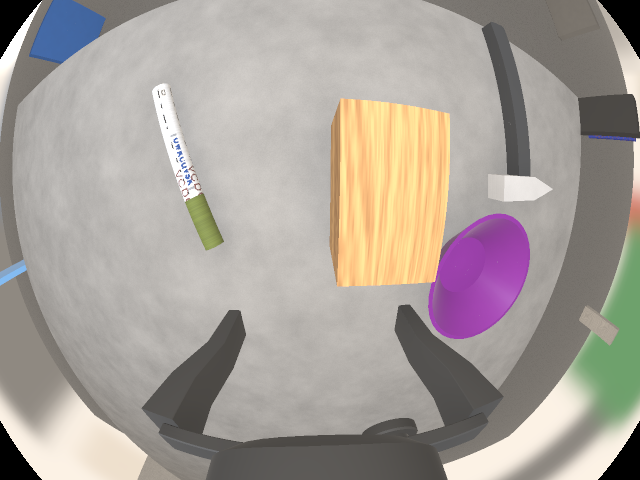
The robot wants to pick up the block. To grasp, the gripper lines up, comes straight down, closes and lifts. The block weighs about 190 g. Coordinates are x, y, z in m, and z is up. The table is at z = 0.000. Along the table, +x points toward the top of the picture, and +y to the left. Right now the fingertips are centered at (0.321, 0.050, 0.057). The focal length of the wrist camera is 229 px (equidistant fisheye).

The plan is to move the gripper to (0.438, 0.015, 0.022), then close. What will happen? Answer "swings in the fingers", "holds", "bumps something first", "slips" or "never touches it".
holds

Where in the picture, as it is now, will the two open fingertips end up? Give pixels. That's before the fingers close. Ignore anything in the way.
(300, 121) and (439, 129)

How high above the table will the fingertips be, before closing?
0.022 m

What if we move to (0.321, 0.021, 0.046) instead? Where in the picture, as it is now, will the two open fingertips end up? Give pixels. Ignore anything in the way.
(291, 315) and (429, 305)

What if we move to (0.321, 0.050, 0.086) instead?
(229, 356) and (412, 350)

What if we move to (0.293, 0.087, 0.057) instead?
(202, 349) and (334, 354)

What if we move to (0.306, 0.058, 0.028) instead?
(246, 315) and (371, 312)
